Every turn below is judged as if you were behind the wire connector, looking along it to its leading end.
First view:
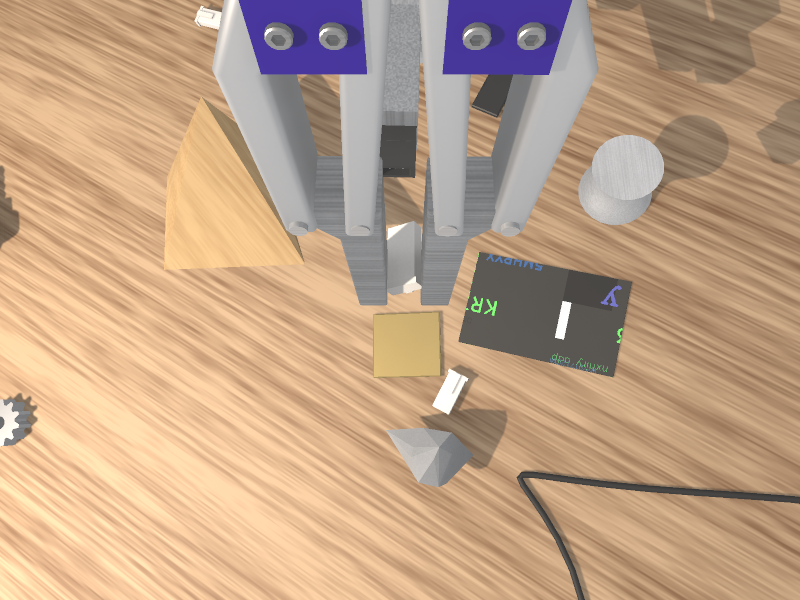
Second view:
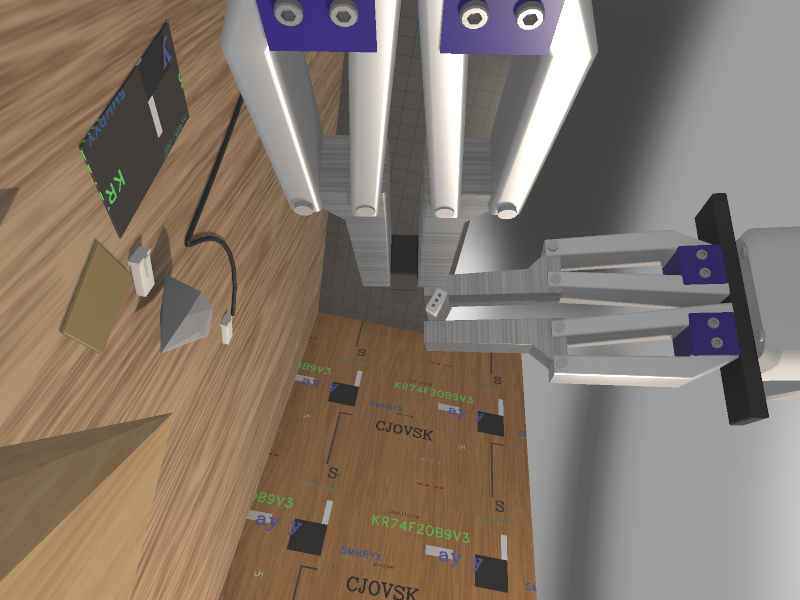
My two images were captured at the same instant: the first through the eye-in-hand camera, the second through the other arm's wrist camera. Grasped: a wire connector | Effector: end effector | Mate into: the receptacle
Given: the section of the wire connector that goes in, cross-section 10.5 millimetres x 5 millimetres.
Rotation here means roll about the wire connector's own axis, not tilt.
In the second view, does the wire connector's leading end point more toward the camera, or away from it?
toward
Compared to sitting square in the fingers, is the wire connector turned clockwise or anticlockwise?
anticlockwise
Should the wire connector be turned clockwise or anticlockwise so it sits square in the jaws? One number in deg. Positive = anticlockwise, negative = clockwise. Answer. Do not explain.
-31
